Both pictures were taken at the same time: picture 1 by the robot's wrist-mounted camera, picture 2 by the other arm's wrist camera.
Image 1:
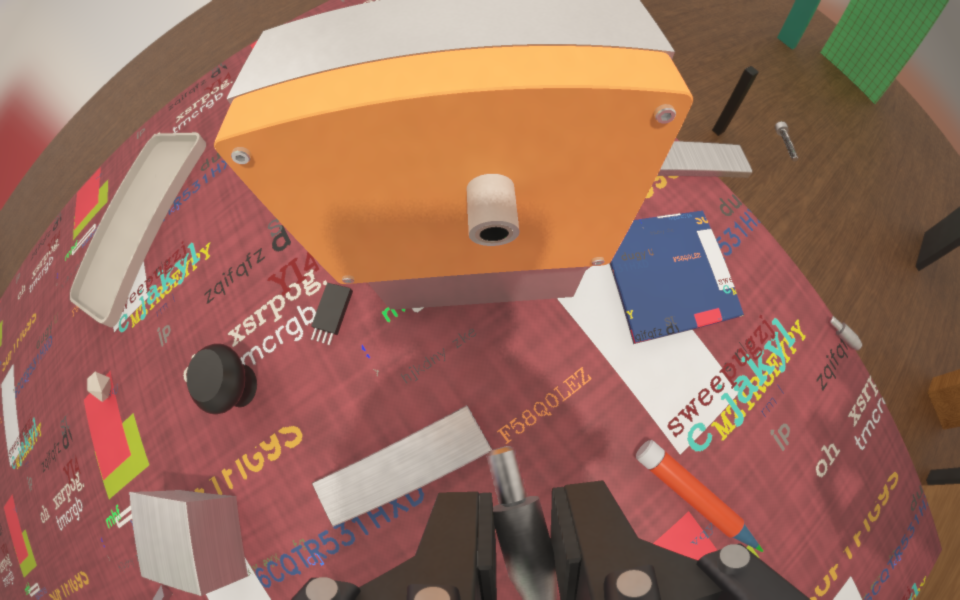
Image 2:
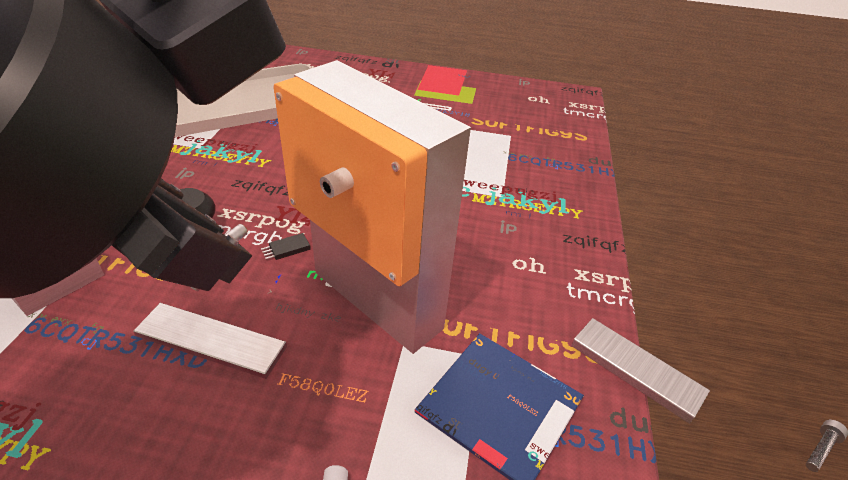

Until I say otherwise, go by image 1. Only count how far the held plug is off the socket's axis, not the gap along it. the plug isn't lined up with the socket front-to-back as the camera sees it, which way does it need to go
forward, toward the camera

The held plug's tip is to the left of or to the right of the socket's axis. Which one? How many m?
Left, 0.0018 m

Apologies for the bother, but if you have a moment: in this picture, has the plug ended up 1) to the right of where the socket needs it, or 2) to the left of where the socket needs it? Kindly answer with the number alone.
2

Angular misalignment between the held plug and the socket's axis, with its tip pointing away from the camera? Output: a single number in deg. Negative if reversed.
-1

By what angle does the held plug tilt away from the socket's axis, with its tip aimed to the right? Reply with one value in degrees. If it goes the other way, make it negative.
-11

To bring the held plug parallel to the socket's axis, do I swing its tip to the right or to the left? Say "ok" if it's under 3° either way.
Right

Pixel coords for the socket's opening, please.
[494, 234]

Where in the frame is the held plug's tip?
[499, 448]

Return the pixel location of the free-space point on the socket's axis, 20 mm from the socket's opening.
[500, 325]

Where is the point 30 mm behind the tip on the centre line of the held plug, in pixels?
[538, 591]

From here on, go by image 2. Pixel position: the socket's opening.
[326, 187]

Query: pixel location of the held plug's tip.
[244, 228]

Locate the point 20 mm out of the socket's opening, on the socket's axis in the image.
[291, 205]

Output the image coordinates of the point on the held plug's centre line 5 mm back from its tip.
[235, 234]

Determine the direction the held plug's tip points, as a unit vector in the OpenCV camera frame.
[0.53, -0.55, 0.64]

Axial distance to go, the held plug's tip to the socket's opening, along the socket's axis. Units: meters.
0.0433 m

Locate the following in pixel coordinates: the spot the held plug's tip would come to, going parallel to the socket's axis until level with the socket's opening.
[324, 188]

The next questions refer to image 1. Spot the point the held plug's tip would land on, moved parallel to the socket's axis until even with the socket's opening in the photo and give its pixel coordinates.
[486, 238]

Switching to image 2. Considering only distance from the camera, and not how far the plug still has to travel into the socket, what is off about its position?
It is too far from the camera

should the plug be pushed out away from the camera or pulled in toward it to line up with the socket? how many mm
pulled in toward the camera, 2.3 mm
